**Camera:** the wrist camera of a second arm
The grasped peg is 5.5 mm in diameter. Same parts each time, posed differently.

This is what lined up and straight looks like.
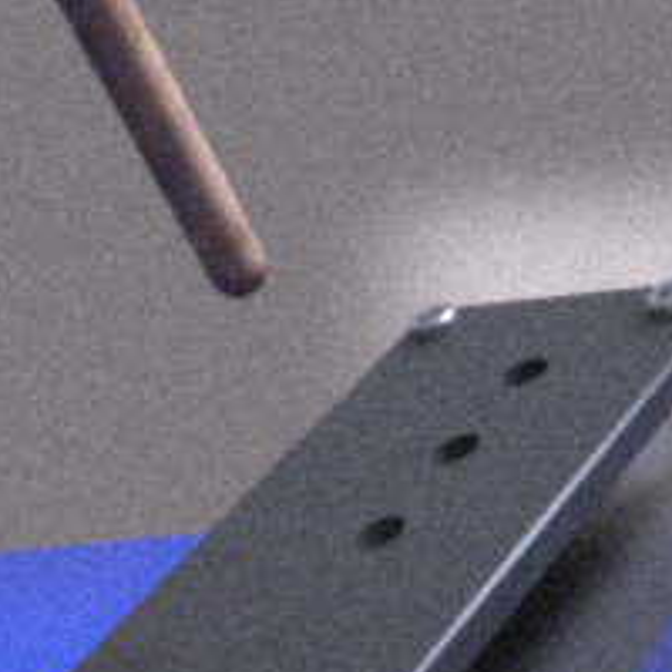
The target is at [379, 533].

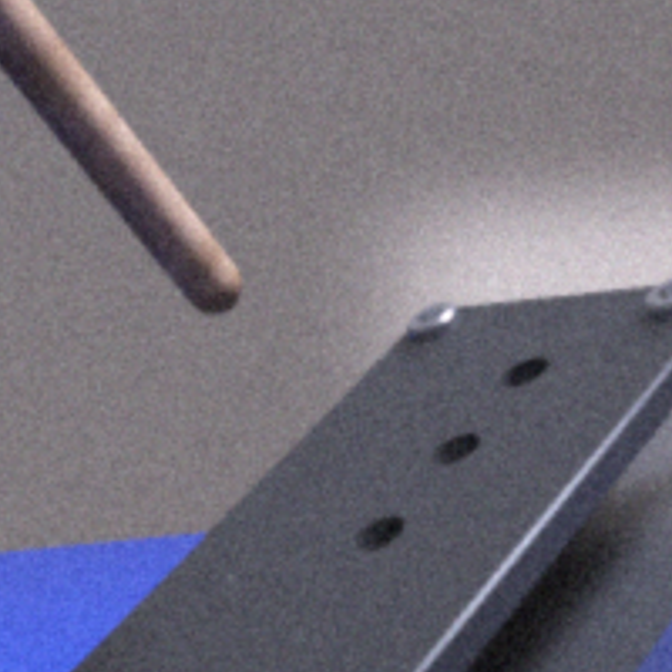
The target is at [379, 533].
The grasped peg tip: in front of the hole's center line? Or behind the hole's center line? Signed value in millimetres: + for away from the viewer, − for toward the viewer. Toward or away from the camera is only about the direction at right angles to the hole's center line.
5.7
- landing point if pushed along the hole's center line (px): [348, 522]
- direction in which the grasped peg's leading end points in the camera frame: [0.57, 0.63, 0.53]

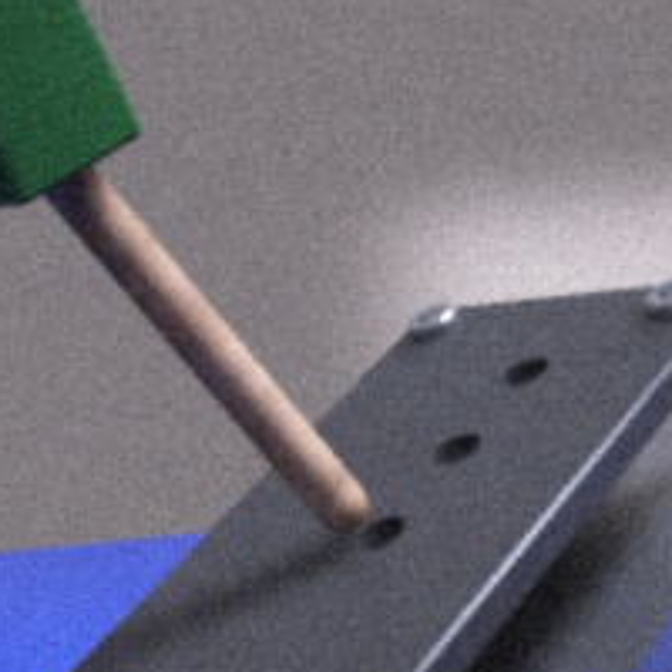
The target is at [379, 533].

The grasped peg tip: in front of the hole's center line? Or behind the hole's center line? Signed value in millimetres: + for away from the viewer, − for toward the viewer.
0.8
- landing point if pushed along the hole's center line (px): [364, 537]
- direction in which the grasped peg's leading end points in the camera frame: [0.63, 0.72, 0.30]
